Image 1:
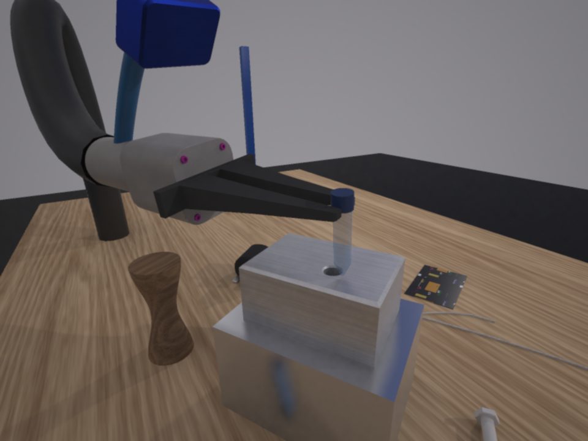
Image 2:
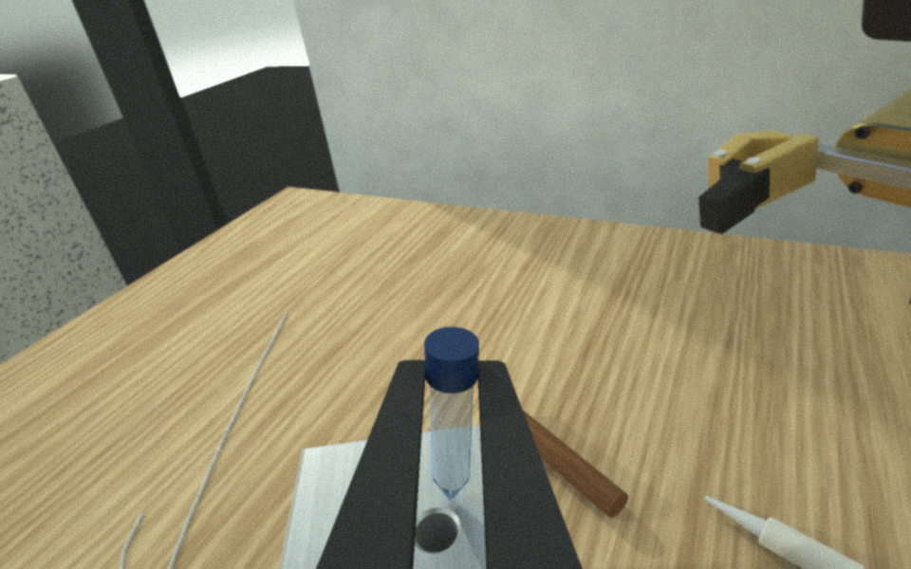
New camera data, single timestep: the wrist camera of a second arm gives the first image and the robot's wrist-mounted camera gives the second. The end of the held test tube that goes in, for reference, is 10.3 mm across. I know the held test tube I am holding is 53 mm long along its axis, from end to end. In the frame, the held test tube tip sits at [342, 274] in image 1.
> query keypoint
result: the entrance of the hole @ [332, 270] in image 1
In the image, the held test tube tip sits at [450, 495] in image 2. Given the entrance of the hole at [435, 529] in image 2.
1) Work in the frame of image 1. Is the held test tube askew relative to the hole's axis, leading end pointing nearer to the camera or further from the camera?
further
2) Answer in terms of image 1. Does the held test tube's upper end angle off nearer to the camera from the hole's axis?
yes
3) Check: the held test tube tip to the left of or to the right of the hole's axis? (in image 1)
right
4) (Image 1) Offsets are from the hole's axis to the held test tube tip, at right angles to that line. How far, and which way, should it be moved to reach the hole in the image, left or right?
6 mm left
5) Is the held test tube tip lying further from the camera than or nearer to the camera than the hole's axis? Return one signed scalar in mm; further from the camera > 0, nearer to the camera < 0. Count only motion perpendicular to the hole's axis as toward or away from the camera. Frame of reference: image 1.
-8
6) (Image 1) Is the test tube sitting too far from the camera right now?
No
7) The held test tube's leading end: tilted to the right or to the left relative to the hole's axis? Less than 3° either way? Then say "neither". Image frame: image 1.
neither
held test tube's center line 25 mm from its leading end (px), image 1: [342, 238]
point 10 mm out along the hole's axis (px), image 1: [332, 256]
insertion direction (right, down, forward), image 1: [0.01, 0.93, 0.35]
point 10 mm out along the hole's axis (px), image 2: [430, 506]
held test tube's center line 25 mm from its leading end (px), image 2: [451, 431]
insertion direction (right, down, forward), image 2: [0.11, 0.83, 0.54]
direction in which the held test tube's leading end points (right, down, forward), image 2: [-0.01, 0.85, 0.53]
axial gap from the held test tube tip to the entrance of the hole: 2 mm
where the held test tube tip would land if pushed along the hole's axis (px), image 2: [451, 499]
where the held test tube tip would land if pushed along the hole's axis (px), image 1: [342, 277]
